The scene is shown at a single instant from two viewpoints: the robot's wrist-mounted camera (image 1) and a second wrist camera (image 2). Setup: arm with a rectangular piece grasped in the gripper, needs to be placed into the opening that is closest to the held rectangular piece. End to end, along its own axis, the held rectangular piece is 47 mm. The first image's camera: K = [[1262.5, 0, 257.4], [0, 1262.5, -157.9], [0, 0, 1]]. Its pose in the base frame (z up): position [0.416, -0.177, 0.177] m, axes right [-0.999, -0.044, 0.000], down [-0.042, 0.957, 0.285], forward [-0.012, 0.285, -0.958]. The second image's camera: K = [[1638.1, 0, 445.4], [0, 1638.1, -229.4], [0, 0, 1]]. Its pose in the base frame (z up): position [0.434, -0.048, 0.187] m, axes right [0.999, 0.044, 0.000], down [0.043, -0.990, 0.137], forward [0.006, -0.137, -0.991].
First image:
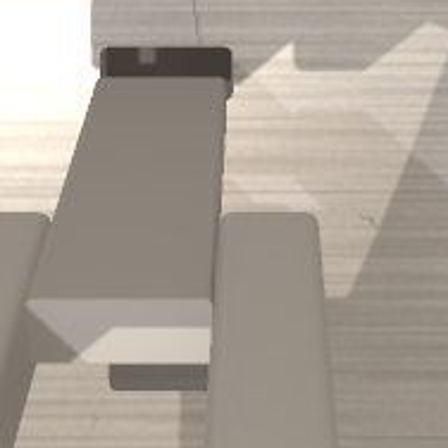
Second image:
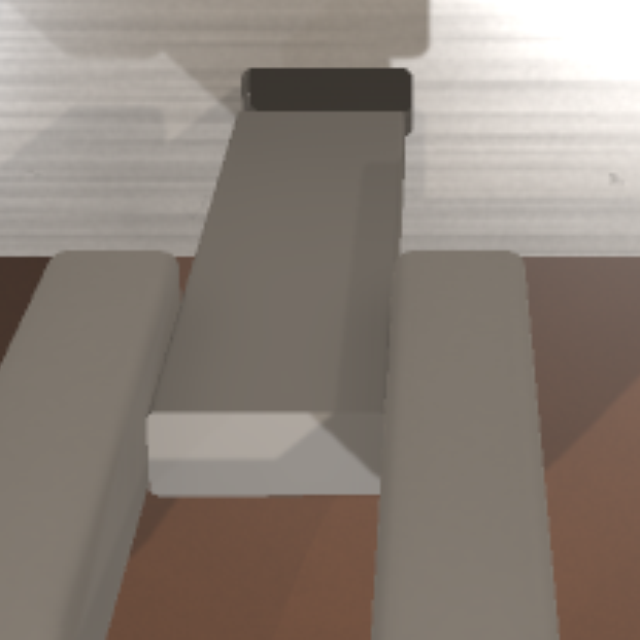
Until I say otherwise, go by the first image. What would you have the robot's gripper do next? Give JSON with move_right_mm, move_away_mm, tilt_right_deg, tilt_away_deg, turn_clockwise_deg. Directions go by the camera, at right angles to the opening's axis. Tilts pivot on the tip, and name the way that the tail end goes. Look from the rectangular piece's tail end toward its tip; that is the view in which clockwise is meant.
{"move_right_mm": 0.0, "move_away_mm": 0.1, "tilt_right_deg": 0, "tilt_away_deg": 0, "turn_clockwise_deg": 0}
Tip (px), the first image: (161, 101)
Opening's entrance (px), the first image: (166, 74)
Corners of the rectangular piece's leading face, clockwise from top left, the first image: (96, 77), (226, 77), (226, 125), (97, 125)
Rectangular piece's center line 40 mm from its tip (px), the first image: (127, 287)
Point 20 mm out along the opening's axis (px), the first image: (153, 144)
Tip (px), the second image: (321, 141)
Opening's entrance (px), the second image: (327, 102)
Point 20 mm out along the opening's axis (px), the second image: (311, 198)
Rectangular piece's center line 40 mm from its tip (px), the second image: (278, 393)
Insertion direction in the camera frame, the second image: [0.00, -0.21, 0.98]
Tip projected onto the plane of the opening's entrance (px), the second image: (327, 103)
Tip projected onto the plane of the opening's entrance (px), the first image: (166, 73)
